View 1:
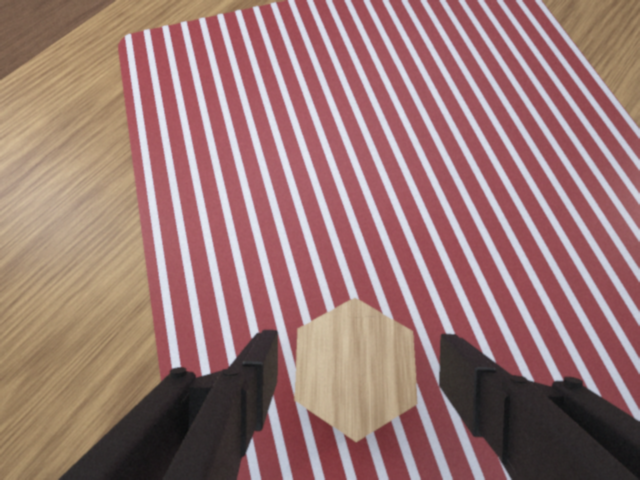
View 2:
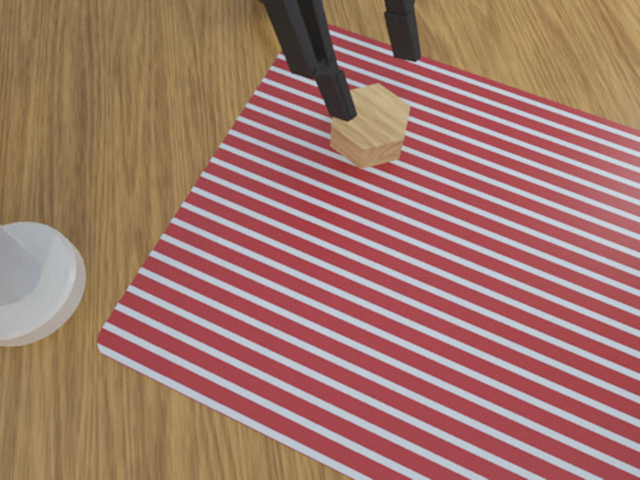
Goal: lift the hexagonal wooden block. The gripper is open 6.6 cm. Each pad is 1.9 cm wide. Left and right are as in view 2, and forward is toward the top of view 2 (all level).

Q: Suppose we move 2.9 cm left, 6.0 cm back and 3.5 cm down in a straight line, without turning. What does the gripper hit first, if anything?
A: The hexagonal wooden block
